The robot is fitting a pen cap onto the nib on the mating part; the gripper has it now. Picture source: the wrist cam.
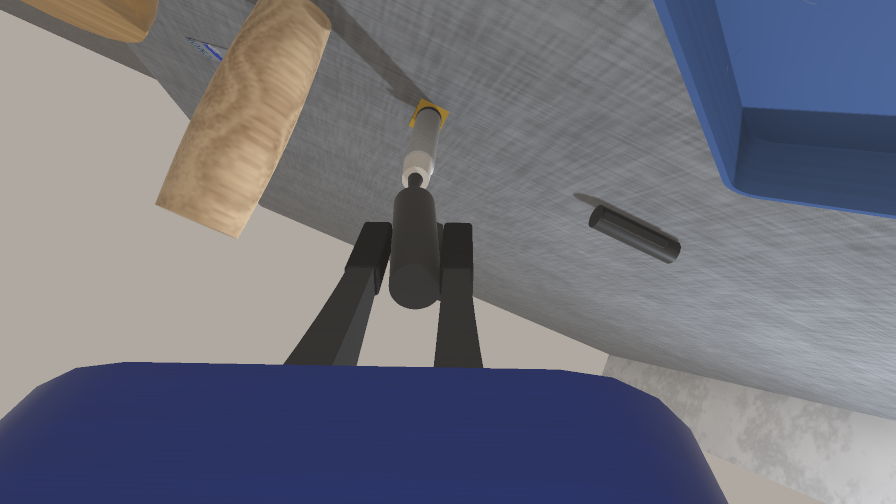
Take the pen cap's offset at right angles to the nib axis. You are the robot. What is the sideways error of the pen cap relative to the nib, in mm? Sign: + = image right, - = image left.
+2 mm

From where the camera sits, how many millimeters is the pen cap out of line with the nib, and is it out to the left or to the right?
2 mm, to the right

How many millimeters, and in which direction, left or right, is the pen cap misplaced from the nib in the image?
2 mm, right

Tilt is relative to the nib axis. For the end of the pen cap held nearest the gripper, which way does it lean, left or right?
right

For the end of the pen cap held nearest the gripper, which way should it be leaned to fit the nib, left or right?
left

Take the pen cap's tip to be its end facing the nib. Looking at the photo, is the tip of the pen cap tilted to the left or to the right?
To the left.

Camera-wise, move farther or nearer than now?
Nearer

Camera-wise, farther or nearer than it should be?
Farther

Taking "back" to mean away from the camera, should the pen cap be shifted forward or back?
forward
